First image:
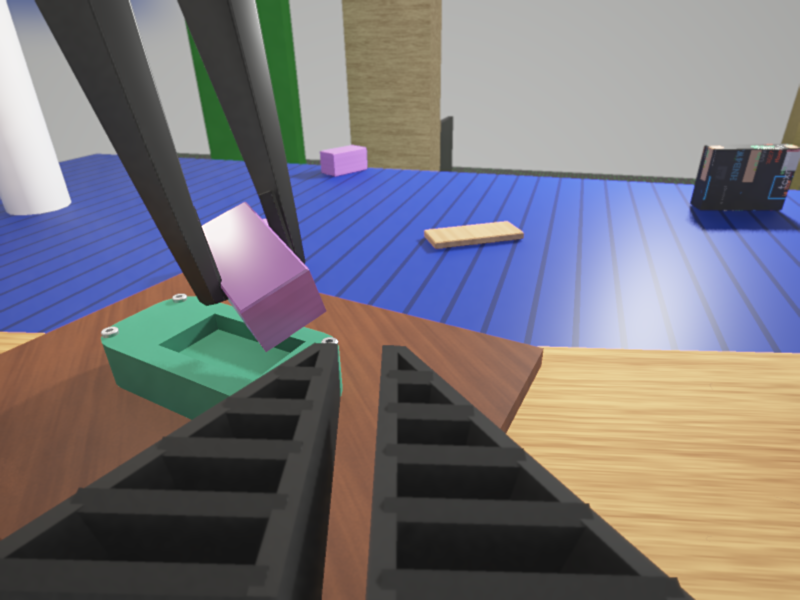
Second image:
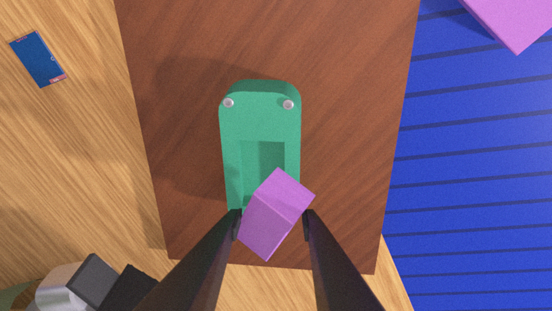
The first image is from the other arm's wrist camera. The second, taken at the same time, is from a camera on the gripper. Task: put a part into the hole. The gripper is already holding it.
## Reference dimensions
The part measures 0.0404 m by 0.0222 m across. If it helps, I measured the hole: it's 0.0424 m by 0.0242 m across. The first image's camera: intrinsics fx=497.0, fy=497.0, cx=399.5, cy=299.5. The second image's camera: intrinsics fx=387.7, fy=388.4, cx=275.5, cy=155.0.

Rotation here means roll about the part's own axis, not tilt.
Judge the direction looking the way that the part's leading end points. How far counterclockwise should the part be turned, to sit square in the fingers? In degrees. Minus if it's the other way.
22
